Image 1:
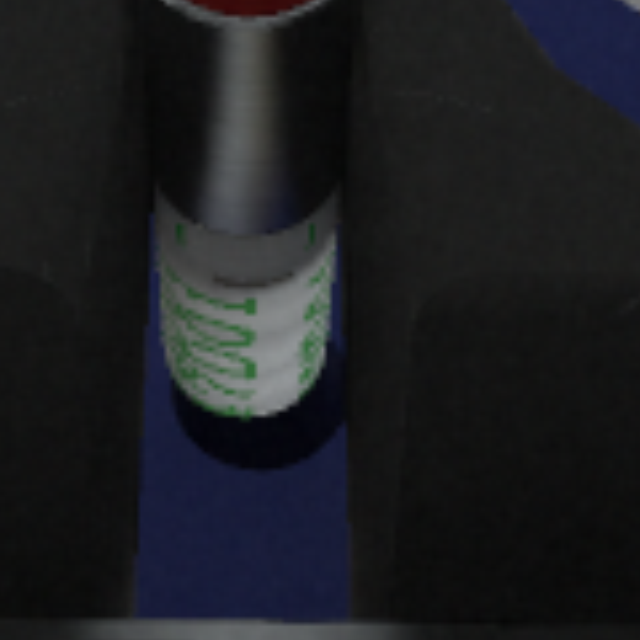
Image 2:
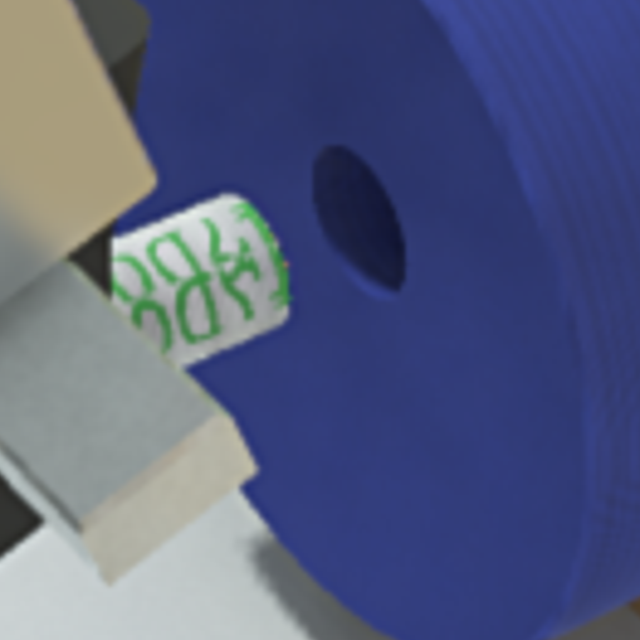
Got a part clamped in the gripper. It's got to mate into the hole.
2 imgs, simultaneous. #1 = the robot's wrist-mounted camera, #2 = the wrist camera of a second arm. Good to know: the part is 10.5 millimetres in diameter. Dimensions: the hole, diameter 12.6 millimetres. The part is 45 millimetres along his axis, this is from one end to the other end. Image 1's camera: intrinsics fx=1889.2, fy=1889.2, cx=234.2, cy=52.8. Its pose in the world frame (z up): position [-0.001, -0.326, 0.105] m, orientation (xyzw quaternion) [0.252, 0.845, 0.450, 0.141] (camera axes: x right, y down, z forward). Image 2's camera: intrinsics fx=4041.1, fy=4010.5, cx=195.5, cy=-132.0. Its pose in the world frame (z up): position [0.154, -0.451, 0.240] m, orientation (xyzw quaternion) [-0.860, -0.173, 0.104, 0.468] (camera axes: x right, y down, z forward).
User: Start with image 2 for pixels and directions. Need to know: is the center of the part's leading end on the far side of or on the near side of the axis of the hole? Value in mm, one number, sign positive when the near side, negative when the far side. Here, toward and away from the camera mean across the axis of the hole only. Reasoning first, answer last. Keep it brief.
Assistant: Image 2: leading end at [254, 259], hole at [358, 221]
Image 1: leading end at [245, 343], hole at [259, 385]
Let g be the gap along the axis, d the offset away from image 2's camera, and s the offset downward in image 2
s ≈ -0.5 mm
In image 2 it looks 8.2 mm out along the axis: 0.89 g + 0.46 d = 8.2
In image 1 it looks -1.0 mm across the axis (right is positive): 0.71 d - 0.7 s = -1.0
Solving: g = 10.2 mm, d = -1.9 mm
So: 1.9
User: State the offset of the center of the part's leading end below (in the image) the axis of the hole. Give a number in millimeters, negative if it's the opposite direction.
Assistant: -0.5
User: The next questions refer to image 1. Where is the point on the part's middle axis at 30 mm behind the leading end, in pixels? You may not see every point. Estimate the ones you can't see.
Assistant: [247, 95]
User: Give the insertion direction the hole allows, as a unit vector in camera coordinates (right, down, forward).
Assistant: [0.00, 0.56, 0.83]
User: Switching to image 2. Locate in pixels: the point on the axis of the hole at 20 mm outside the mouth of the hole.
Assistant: [136, 315]
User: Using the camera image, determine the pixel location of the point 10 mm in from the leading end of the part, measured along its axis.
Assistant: [141, 306]
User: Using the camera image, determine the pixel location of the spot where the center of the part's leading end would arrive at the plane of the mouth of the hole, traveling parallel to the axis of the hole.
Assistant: [366, 212]
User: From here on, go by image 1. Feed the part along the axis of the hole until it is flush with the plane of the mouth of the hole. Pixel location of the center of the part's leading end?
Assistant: [244, 407]
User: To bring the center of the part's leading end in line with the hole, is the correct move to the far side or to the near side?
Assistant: Far side
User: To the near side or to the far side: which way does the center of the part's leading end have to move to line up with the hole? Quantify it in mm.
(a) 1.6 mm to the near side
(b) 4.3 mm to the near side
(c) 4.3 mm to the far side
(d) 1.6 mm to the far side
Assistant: d
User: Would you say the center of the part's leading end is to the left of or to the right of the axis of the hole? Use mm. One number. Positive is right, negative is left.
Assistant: -1.0
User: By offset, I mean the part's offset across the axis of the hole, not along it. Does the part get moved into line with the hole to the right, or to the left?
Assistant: right
